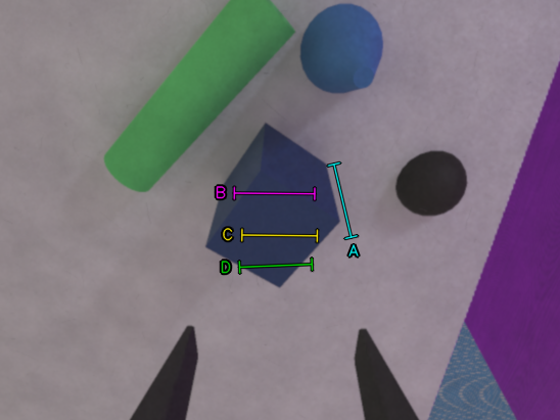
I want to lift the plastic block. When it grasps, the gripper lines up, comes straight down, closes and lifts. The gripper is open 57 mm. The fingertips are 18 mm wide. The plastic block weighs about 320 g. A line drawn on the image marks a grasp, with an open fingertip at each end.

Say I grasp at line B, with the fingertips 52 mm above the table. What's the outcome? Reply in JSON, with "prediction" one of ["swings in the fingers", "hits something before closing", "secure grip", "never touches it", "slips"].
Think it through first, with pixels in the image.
Open fingertips: (234, 193) and (314, 193)
Way in: a finger hits the plastic block at (318, 232).
Answer: {"prediction": "hits something before closing"}
